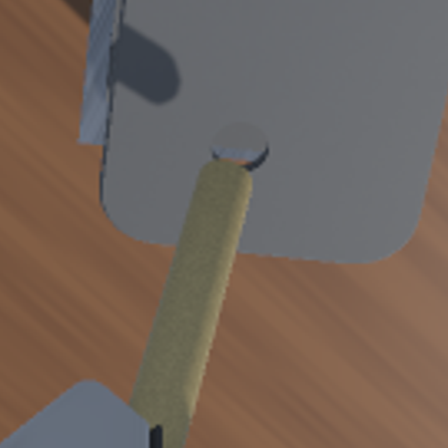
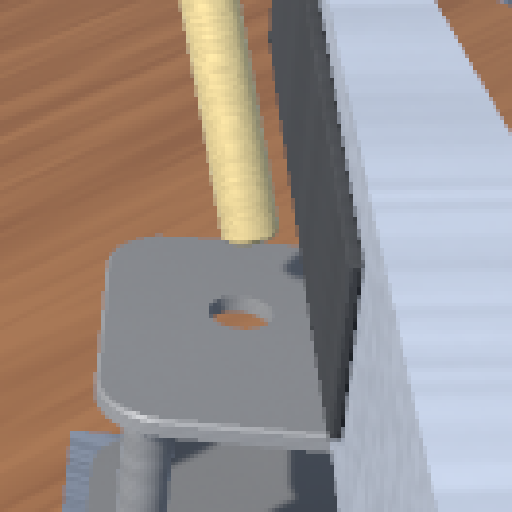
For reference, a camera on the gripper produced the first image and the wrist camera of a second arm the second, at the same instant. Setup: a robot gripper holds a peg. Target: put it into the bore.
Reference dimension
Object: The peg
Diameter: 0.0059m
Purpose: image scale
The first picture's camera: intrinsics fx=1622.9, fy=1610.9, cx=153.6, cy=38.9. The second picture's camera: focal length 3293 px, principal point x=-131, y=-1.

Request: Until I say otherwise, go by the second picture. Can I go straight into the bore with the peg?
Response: No. Swing the peg's tail end 14.6° to the right and 10.8° nearer to the camera, pivoting on its tip. Shift the peg 1.9 mm nearer to the camera. Then guide it straight in.
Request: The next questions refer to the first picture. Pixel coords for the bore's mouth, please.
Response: x=240, y=147
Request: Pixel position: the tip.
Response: x=226, y=176
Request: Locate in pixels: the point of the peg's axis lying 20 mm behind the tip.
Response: x=187, y=313
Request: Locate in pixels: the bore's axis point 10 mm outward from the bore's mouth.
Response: x=244, y=193
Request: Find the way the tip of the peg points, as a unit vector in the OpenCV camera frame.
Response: [0.22, -0.60, 0.76]
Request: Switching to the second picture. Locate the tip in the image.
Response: x=251, y=237
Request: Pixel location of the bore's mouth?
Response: x=240, y=312
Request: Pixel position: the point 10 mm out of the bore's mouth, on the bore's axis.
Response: x=249, y=225
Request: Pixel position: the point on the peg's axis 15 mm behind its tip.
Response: x=226, y=95
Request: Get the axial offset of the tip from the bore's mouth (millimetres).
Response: 7.6
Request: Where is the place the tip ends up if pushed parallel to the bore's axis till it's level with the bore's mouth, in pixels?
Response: x=245, y=303
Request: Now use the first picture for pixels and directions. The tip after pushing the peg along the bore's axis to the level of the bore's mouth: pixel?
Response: x=224, y=142
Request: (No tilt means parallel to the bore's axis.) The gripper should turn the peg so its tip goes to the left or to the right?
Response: So the tip goes to the left.
